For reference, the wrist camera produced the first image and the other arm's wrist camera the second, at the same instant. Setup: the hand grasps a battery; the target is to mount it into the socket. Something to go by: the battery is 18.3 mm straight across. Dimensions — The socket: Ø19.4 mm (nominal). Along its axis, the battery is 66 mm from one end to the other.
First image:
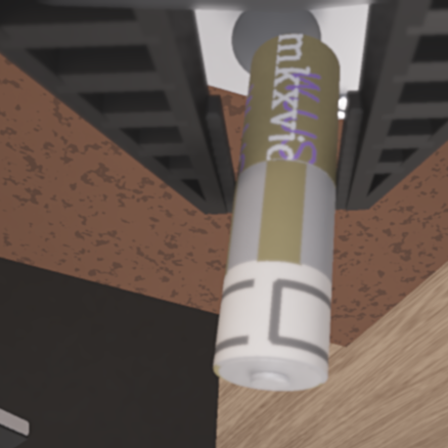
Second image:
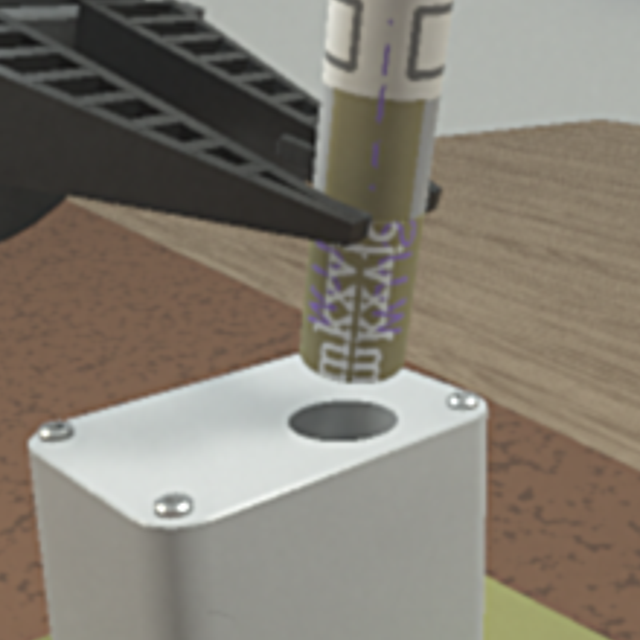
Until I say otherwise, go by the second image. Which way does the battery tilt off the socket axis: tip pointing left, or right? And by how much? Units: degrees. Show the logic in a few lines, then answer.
Tip at [352, 359]
50 mm back along its center line: [383, 76]
If it were straight, that would be at [344, 65]
The difference has a component of 37.0 px right
At about 6.37 px/mm, that's 37.0 / 6.37 = 5.8 mm
Its rear end leans asin(5.8 / 50) = 7° that way, so its tip points left
Final answer: Left, 7°
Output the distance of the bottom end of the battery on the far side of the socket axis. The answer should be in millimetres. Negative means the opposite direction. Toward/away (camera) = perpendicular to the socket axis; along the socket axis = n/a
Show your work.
The second image: tip at [352, 359], socket at [343, 420]
The first image: tip at [295, 69], socket at [276, 42]
Let g be the gap along the axis, d the offset away from the second image's camera, and s the offset to the right in the second image
s ≈ 1.8 mm
In the second image it looks 10.6 mm out along the axis: 0.92 g + 0.38 d = 10.6
In the first image it looks 3.8 mm across the axis (right is positive): 0.86 d + 0.51 s = 3.8
Solving: g = 10.1 mm, d = 3.4 mm
Final answer: +3.4
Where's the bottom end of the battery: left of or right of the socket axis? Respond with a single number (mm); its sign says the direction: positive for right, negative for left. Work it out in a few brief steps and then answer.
Tip at [352, 359], socket at [343, 420]
Gap along the axis ≈ 10.0 mm
Pushed straight in, it lands at [353, 412]
Its miss has a component of 10.5 px right
Scale that way ≈ 5.71 px/mm
Offset = 10.5 / 5.71 = 1.8 mm
Final answer: +1.8
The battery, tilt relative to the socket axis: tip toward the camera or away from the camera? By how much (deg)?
Away, 10°
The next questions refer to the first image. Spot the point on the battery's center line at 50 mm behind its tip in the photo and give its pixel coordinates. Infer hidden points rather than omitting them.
[277, 291]
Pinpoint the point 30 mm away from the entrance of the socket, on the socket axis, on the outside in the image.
[278, 135]
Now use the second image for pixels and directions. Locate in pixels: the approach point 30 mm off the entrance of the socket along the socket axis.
[338, 252]
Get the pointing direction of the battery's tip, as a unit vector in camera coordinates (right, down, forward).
[-0.12, 0.88, 0.45]
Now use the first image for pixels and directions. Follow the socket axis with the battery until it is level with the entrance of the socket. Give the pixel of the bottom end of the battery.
[294, 41]
